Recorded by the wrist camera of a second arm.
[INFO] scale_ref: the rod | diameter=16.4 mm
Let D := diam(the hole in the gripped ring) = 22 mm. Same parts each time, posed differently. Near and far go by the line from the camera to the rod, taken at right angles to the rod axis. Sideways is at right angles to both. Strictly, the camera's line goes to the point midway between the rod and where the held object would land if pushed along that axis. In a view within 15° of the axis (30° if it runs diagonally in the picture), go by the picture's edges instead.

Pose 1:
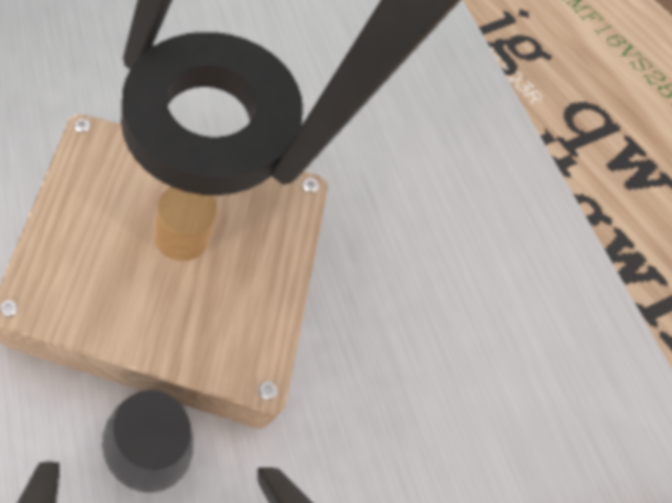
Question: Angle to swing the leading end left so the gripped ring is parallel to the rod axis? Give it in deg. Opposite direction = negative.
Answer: 0
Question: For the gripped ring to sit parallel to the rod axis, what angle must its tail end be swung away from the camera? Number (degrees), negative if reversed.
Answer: 0
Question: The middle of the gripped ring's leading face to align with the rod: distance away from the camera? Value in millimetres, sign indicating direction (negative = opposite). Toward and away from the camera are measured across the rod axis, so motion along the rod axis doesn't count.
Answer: -15
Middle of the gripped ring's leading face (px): (206, 121)
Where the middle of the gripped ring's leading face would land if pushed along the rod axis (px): (197, 164)

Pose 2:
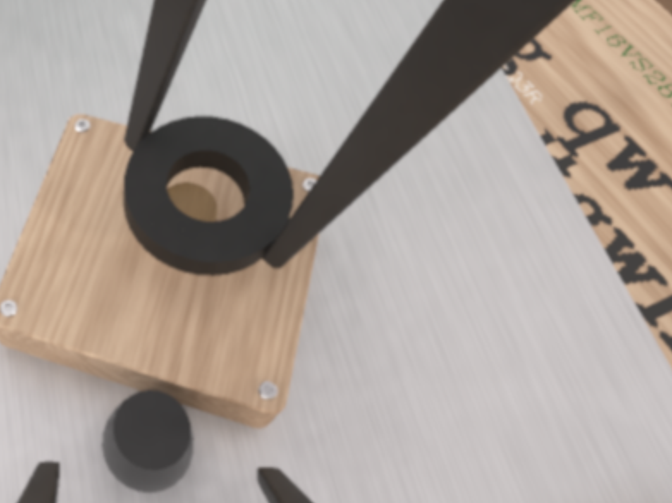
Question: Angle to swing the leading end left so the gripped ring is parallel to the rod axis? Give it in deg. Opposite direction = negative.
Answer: 0
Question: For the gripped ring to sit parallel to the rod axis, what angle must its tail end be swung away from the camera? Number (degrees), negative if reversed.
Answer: 0
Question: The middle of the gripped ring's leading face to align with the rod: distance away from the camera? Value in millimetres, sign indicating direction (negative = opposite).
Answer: -3
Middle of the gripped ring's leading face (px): (203, 201)
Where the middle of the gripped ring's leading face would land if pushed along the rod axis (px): (203, 201)

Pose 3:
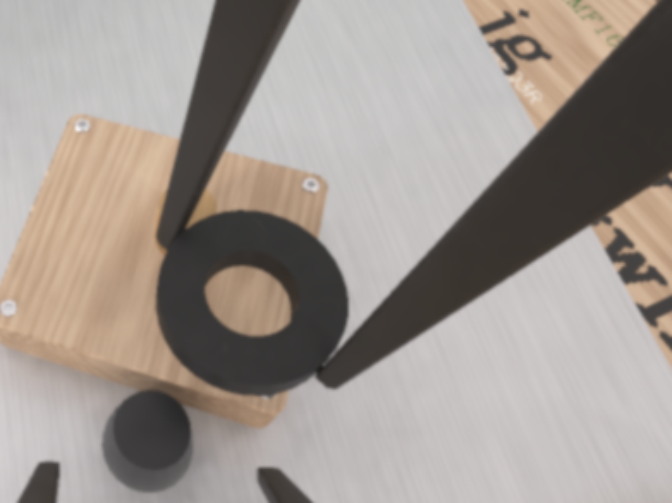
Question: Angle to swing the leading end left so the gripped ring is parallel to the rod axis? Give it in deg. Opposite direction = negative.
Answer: 2
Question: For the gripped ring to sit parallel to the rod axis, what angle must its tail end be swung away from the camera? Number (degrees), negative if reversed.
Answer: -1
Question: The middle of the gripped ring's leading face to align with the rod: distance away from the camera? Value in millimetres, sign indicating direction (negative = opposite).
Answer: 24
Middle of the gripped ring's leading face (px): (245, 306)
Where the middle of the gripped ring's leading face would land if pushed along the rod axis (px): (242, 313)

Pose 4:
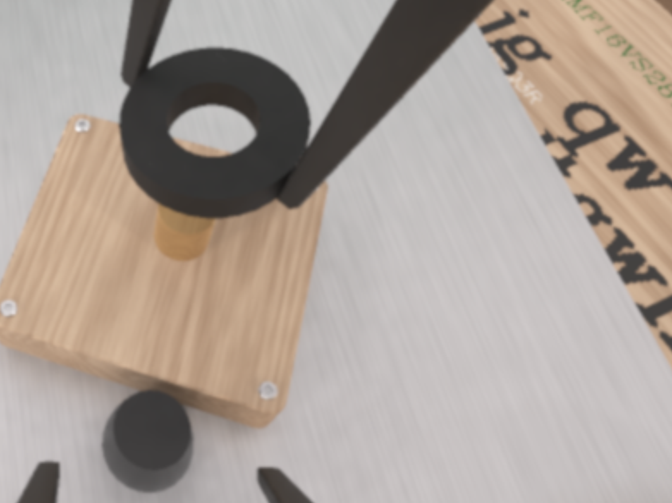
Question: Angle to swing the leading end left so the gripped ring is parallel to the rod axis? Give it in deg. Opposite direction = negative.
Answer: 6
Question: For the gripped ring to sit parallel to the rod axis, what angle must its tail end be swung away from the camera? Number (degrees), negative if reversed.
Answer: 0
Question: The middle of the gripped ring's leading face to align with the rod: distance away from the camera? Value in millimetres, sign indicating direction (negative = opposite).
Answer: -6
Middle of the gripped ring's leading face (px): (211, 140)
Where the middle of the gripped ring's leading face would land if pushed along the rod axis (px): (199, 190)

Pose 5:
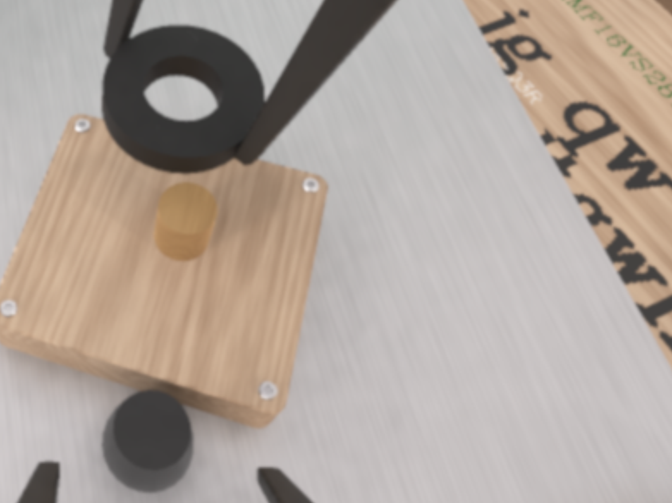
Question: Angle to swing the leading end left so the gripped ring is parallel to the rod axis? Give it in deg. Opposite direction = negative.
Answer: -2
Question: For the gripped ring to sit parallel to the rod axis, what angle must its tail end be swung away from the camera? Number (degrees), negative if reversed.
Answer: 1
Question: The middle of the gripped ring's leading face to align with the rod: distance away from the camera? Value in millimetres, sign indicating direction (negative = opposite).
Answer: -28
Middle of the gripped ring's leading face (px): (179, 106)
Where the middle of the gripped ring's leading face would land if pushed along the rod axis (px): (176, 121)

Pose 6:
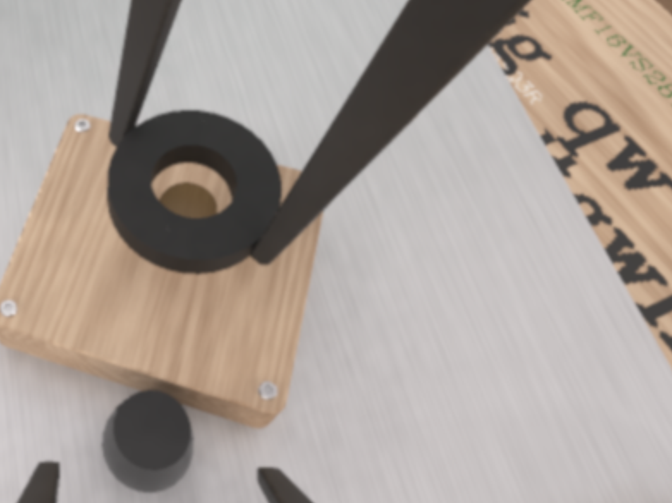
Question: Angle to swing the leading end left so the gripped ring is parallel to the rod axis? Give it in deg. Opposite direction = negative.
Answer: 0
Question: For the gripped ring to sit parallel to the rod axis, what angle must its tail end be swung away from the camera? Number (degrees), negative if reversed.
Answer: 0
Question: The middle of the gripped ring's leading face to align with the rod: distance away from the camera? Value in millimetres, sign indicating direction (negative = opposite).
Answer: 0
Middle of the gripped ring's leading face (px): (190, 197)
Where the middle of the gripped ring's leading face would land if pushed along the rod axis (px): (187, 207)

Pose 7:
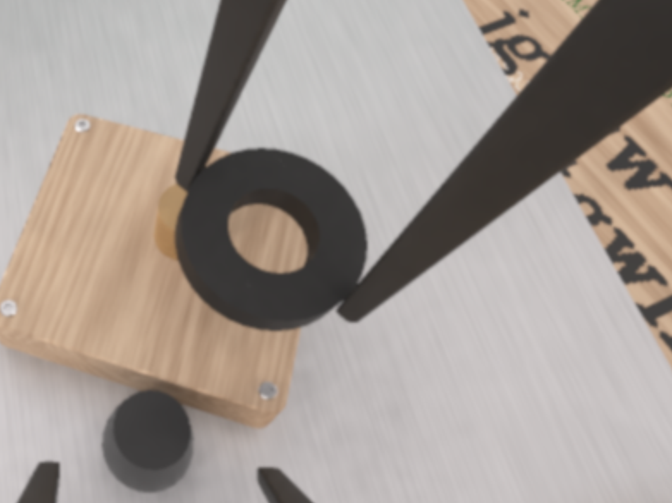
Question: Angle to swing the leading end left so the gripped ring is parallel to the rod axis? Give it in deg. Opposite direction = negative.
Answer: -5
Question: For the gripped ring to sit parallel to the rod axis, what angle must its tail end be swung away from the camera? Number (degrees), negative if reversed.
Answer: 2
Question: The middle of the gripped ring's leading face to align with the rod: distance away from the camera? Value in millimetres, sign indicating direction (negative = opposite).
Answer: 9
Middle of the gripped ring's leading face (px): (263, 243)
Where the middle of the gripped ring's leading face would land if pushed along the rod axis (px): (255, 261)

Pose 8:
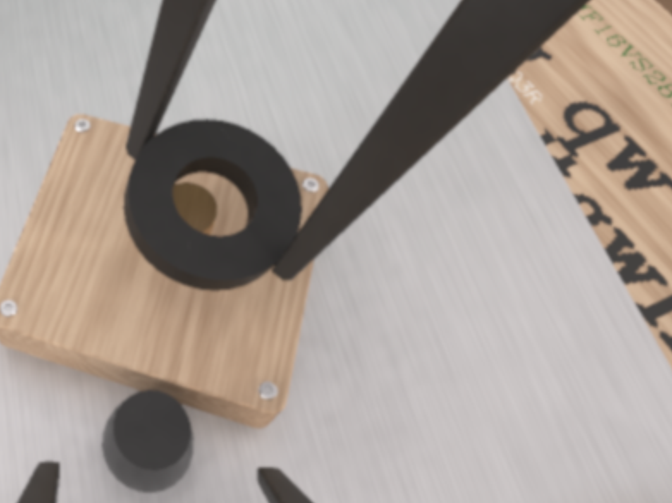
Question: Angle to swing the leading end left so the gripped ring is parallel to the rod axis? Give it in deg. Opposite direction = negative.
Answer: -7
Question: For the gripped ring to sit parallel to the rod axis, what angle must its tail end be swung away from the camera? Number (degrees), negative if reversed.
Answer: 3
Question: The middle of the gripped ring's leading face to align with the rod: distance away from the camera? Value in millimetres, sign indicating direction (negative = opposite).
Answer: 3
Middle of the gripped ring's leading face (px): (206, 209)
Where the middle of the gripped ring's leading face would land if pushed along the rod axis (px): (203, 220)
